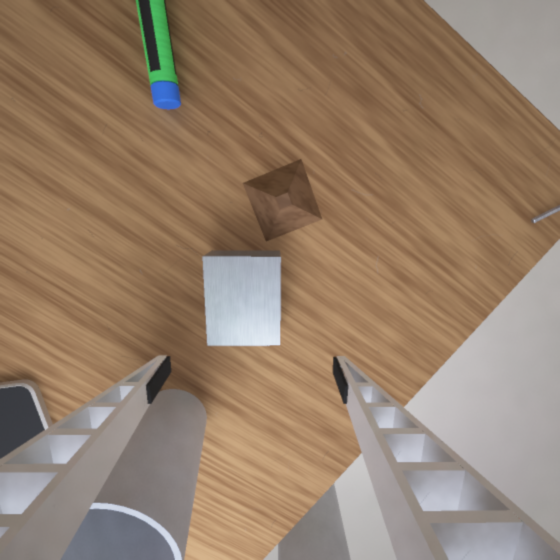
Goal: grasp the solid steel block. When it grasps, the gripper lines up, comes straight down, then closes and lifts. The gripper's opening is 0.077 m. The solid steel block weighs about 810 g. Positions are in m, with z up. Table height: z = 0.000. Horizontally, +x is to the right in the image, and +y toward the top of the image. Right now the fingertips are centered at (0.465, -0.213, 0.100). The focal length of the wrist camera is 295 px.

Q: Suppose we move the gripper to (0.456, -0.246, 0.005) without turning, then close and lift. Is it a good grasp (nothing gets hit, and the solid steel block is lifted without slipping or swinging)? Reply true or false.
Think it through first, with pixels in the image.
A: Open fingertips: (203, 340) and (297, 341)
Their height above the table: 0.005 m
Way in: clear.
Between the pads: nothing. They close 0.004 m to the side of it.
Answer: false
